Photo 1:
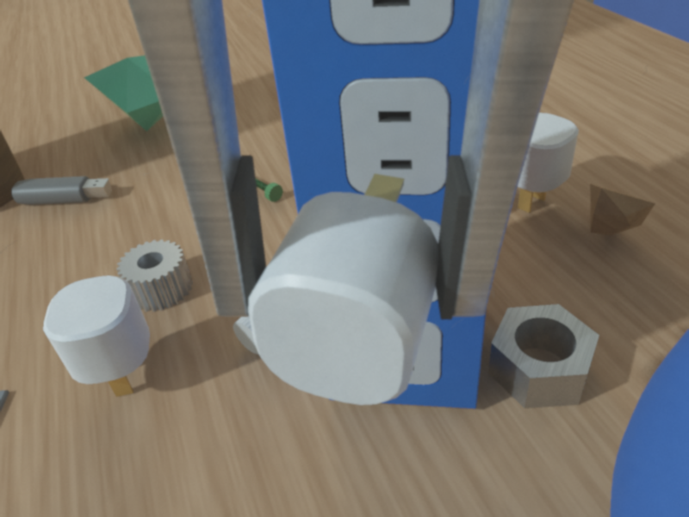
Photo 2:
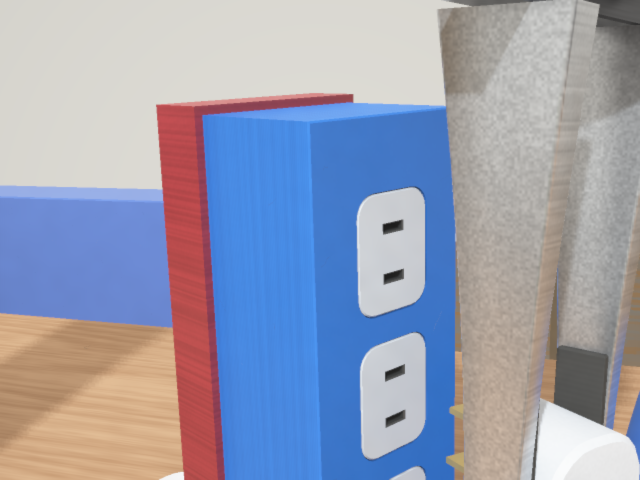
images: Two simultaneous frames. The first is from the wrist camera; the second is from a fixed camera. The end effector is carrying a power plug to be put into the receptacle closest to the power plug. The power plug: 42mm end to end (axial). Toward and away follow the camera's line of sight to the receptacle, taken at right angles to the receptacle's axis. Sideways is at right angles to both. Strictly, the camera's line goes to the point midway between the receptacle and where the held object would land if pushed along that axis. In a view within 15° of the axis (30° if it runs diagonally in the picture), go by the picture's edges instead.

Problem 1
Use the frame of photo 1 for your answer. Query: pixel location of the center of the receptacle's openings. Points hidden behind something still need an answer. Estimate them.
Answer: (395, 141)
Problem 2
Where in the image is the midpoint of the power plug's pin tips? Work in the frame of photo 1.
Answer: (388, 202)
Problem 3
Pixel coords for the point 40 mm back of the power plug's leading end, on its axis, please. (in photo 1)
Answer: (329, 343)
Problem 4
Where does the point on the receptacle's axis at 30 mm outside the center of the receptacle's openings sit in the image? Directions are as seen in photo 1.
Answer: (384, 218)
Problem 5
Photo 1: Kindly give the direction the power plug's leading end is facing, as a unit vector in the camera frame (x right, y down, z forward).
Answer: [0.29, -0.65, 0.70]
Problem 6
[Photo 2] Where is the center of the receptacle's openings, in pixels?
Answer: (395, 395)
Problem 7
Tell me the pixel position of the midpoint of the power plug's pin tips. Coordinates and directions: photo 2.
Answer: (456, 431)
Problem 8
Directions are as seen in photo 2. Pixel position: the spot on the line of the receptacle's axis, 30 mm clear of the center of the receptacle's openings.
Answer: (490, 432)
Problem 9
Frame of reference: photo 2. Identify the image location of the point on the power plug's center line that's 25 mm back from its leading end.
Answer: (534, 474)
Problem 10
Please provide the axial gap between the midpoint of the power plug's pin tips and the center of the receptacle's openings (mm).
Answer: 20.3 mm
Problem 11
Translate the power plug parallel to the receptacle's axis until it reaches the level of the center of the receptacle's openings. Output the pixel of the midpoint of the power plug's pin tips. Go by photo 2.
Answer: (394, 407)
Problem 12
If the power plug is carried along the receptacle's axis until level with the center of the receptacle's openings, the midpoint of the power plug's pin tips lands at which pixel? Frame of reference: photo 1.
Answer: (395, 152)
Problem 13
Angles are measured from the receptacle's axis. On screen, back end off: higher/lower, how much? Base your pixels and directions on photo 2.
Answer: Lower, 5.3°
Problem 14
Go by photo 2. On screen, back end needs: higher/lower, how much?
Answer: Higher, 5.3°
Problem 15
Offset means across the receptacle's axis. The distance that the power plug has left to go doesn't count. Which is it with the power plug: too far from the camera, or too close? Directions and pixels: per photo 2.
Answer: Too far from the camera, 1.5 mm.
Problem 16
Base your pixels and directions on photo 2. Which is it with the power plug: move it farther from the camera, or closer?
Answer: Move it closer to the camera, 1.5 mm.
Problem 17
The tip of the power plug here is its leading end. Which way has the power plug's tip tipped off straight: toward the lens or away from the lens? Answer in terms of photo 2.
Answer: Away from the lens, by 7.9°.
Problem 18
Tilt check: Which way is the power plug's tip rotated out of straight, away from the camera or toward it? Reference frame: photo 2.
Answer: The tip is rotated 7.9° away from the camera.
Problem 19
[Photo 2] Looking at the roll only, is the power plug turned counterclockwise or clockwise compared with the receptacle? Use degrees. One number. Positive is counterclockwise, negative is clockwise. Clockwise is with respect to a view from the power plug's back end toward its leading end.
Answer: -4.4
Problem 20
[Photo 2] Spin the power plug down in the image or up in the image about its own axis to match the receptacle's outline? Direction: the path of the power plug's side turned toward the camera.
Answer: Down
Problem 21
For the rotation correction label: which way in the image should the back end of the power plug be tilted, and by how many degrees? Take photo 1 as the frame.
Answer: Right, 9.3°
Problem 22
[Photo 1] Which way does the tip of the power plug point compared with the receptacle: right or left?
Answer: Right
